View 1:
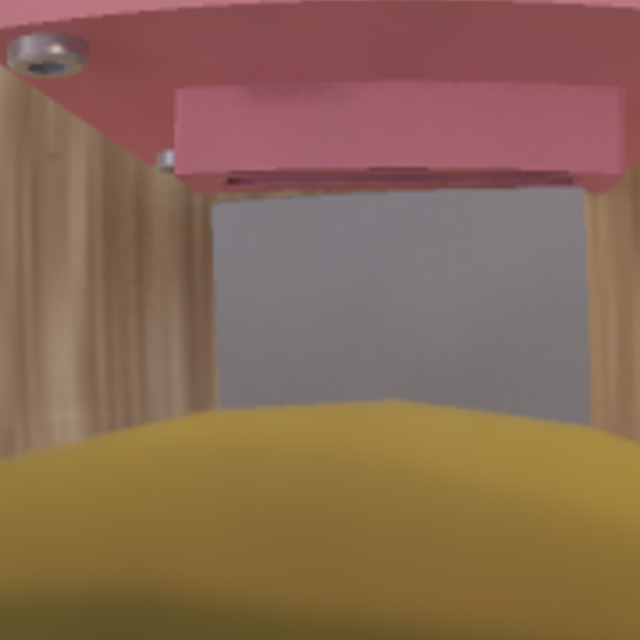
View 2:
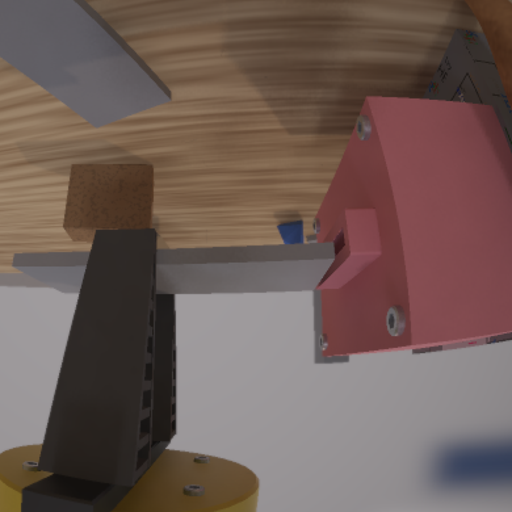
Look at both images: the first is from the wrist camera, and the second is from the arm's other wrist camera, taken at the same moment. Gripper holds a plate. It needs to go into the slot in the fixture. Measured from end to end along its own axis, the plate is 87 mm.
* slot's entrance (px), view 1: (399, 179)
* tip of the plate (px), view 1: (397, 194)
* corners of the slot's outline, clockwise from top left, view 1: (219, 179), (580, 179), (572, 187), (228, 186)
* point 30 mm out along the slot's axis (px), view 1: (398, 496)
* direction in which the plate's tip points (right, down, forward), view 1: [-0.03, -0.98, -0.21]
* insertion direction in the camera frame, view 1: [0.00, -0.98, -0.21]
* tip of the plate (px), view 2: (322, 269)
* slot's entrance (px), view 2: (328, 255)
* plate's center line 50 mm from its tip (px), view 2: (148, 275)
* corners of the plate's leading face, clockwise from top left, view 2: (334, 242), (335, 258), (314, 290), (313, 278)
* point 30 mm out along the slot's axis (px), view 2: (224, 258)
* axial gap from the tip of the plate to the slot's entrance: 2.1 mm
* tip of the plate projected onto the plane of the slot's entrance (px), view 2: (329, 269)
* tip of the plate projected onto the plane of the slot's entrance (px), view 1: (397, 171)

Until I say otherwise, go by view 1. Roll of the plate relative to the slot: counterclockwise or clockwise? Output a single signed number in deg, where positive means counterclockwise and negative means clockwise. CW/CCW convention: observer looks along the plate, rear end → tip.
2

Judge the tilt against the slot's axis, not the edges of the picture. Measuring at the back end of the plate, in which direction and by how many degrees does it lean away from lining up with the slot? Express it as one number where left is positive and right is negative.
-2°

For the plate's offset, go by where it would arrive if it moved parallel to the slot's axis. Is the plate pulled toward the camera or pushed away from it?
pulled

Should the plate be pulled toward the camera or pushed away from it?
pushed

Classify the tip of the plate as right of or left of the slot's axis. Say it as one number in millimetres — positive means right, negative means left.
-0.2
